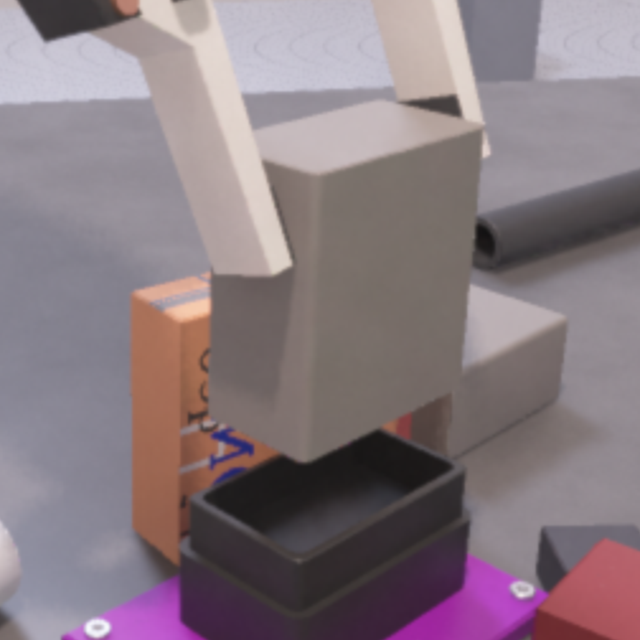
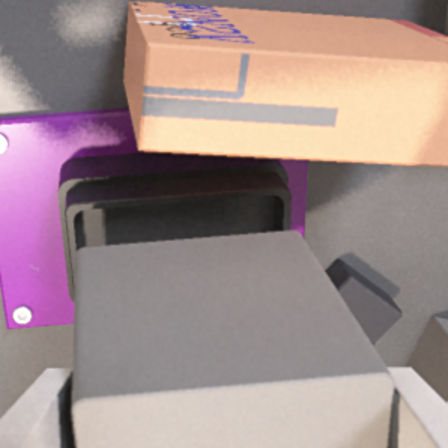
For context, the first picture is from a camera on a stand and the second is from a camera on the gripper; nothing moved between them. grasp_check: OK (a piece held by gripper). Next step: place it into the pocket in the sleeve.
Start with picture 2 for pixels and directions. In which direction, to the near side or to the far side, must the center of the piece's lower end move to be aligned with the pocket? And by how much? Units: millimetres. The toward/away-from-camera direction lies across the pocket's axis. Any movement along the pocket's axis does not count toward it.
0 mm

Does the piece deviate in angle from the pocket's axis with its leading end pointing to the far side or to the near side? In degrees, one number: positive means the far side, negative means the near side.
0
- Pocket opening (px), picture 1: (331, 481)
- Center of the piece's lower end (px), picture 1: (336, 400)
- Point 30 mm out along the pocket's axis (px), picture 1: (338, 354)
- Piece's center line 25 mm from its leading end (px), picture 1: (343, 289)
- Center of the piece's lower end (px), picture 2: (190, 294)
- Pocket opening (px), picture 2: (180, 256)
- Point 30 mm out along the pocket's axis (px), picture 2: (196, 315)
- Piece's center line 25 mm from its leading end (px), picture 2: (206, 352)
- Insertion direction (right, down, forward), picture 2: [-0.06, -0.44, 0.89]
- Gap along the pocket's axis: 19 mm
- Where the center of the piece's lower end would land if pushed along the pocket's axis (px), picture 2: (180, 258)
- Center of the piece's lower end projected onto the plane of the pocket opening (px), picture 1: (332, 482)

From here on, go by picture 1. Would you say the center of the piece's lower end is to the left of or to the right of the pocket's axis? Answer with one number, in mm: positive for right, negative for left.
0
